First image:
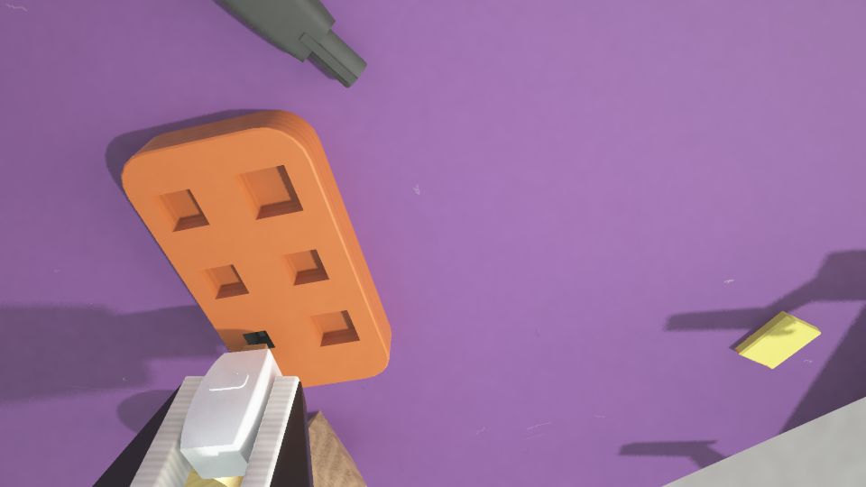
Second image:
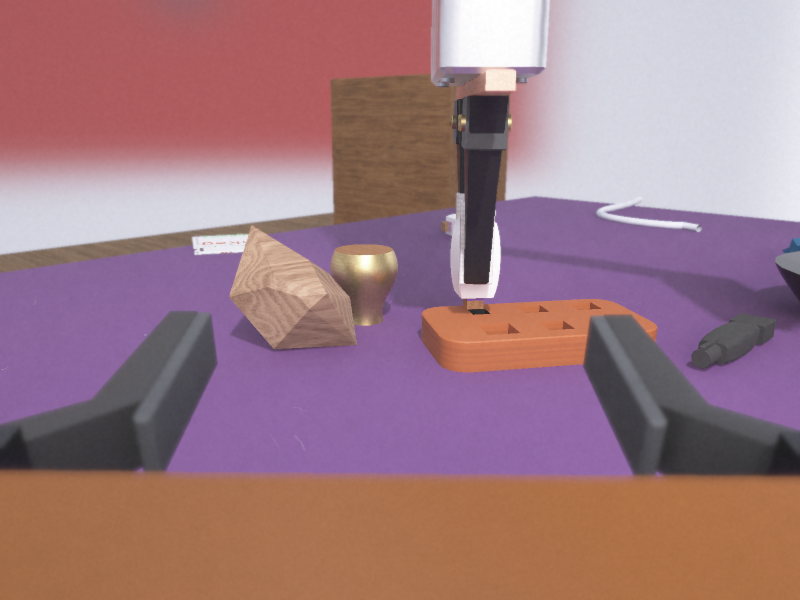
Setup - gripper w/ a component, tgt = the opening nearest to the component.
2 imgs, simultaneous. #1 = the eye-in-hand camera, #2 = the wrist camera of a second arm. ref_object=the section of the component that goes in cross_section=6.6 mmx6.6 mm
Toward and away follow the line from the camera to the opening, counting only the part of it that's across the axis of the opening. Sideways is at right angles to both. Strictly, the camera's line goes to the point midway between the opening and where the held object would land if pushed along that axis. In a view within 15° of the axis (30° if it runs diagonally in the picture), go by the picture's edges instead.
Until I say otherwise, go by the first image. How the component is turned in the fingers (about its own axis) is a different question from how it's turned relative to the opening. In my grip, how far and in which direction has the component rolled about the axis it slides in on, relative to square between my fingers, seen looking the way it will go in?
8° counterclockwise

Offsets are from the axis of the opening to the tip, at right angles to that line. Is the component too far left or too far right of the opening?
right

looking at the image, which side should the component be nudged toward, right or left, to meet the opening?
left

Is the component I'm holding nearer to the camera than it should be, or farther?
It's farther than it should be.
